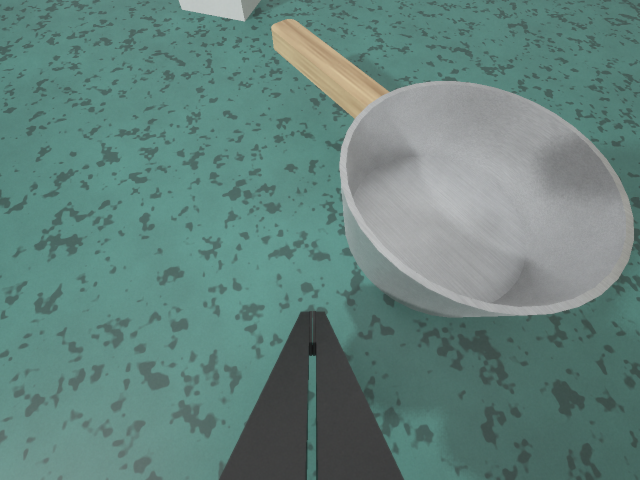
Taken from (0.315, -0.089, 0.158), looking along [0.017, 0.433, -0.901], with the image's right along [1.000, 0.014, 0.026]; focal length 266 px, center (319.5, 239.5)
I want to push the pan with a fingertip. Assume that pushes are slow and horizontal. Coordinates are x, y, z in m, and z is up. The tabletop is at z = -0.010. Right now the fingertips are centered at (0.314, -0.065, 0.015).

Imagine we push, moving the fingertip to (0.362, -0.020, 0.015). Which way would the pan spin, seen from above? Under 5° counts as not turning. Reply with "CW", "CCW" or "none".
none
